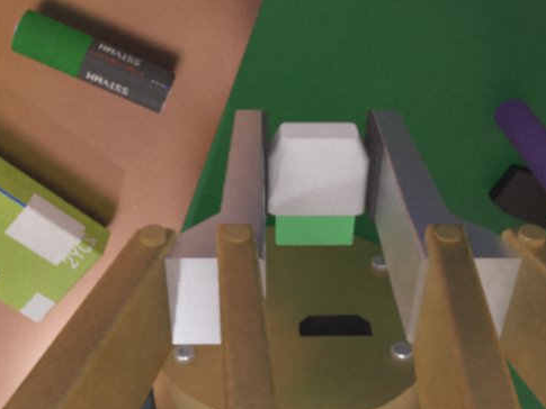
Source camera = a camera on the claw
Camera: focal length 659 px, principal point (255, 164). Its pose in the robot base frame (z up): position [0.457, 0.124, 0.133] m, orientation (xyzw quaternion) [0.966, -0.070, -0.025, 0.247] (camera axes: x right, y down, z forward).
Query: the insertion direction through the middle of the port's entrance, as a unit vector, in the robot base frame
[-0.12, -0.99, 0.00]

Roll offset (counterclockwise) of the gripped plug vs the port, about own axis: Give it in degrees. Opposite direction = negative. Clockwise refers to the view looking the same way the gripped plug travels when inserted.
1

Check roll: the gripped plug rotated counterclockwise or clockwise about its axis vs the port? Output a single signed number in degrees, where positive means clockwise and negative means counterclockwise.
-1
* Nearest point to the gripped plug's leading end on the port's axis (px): (337, 242)

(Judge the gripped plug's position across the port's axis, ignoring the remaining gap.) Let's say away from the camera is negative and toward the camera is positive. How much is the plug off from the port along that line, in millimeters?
-2 mm

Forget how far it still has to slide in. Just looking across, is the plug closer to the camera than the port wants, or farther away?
farther away
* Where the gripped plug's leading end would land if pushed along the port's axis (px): (311, 318)

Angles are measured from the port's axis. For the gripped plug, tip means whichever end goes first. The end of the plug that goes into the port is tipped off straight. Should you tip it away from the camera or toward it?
toward

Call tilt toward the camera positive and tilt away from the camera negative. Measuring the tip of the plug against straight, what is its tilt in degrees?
-3°

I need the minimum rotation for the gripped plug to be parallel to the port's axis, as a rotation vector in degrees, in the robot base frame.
[-3, 0, 2]
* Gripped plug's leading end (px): (312, 235)

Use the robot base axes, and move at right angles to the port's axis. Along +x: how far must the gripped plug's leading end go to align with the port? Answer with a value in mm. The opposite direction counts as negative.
6
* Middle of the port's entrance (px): (334, 325)

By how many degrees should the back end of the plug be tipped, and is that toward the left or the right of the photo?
2°, toward the left.

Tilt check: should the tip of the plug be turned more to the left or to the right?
right

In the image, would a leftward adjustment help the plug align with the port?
No

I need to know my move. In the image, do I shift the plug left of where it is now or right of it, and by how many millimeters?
Right of it, 7 mm
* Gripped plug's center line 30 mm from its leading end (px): (318, 138)
